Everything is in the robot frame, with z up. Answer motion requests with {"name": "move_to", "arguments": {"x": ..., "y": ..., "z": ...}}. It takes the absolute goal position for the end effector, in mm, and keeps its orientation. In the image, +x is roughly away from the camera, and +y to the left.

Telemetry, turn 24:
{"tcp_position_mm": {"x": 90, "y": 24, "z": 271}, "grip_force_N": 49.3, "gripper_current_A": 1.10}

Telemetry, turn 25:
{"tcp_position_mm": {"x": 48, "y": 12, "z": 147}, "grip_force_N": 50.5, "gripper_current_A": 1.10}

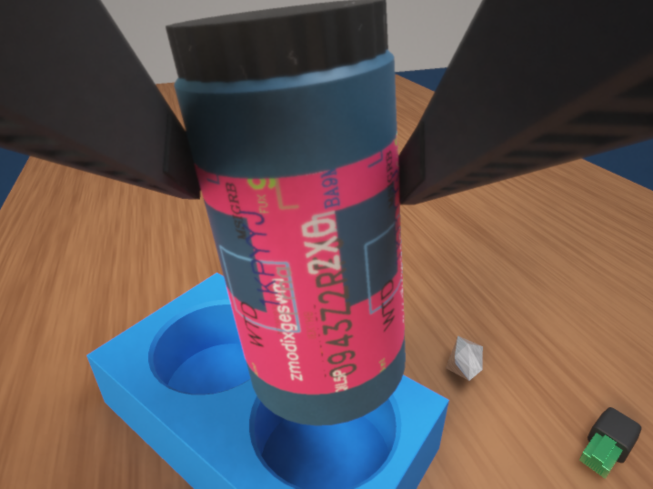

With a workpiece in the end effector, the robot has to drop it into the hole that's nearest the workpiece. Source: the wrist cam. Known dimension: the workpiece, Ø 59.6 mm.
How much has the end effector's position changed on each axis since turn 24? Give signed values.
{"x": -42, "y": -12, "z": -124}

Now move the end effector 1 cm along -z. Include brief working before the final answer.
Now at {"x": 48, "y": 12, "z": 147}
Move by {"x": 0, "y": 0, "z": -10}
x: 48 + 0 = 48
y: 12 + 0 = 12
z: 147 - 10 = 137
Final answer: {"name": "move_to", "arguments": {"x": 48, "y": 12, "z": 137}}

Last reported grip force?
50.5 N

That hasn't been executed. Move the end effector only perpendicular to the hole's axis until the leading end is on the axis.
{"name": "move_to", "arguments": {"x": 49, "y": 13, "z": 147}}
